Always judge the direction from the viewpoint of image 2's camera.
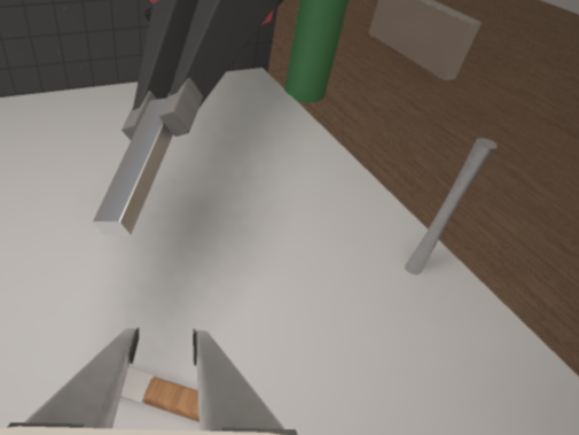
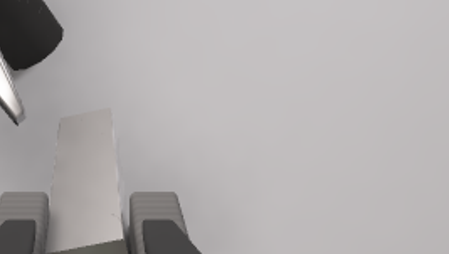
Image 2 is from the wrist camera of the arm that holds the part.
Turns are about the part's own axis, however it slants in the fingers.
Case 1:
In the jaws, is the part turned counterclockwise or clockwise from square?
counterclockwise
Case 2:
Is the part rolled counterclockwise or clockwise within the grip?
counterclockwise
